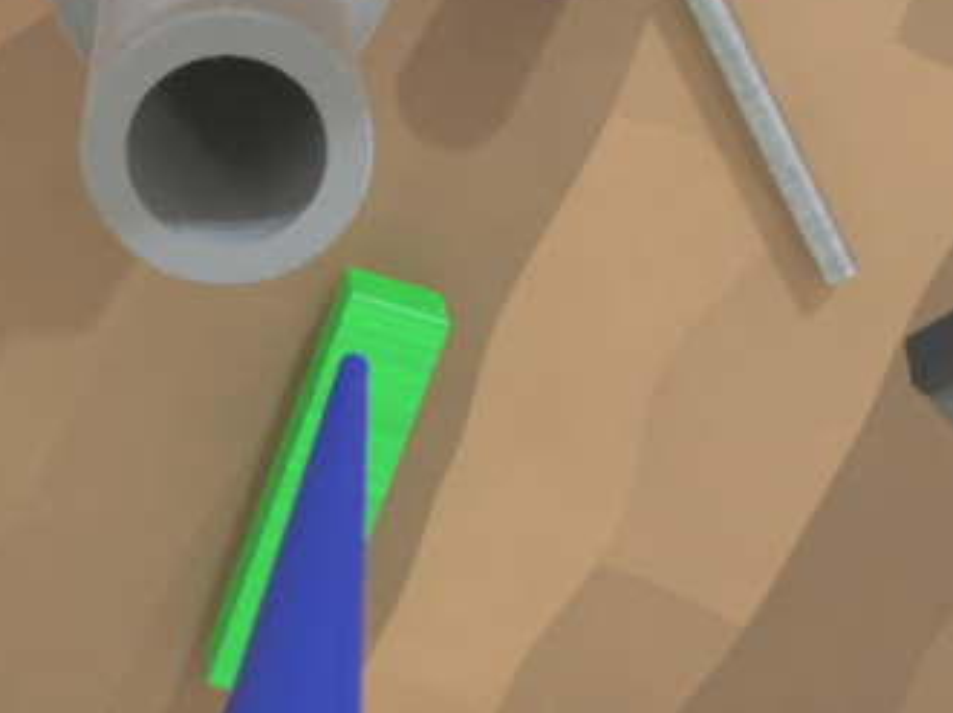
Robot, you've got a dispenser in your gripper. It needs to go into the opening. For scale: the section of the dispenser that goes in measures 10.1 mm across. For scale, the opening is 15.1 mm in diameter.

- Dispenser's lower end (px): [353, 365]
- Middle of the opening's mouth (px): [226, 152]
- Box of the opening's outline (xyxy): [126, 55, 327, 246]
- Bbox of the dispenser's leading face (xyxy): [338, 352, 368, 377]
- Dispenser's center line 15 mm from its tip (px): [327, 515]
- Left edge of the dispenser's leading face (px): [338, 365]
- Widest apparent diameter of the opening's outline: 203 px
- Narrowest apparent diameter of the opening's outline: 190 px
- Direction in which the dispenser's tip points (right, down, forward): [0.14, -0.49, 0.86]
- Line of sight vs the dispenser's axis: 37°
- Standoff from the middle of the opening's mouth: 23.7 mm
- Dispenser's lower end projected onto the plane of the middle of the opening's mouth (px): [333, 234]
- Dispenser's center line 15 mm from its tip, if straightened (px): [369, 470]
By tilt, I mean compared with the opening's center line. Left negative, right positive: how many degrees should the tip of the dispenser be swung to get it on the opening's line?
-11°
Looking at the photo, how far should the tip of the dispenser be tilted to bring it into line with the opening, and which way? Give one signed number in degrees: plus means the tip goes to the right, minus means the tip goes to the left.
-11°
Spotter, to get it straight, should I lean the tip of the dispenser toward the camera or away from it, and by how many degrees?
Away from the camera, 12°
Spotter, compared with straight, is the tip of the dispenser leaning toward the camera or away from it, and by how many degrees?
Toward the camera, 12°
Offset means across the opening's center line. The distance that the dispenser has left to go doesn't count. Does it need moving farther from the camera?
No.
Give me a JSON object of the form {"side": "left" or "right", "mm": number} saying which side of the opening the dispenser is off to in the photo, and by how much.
{"side": "right", "mm": 7.3}
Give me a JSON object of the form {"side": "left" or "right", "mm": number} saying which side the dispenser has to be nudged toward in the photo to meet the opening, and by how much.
{"side": "left", "mm": 7.3}
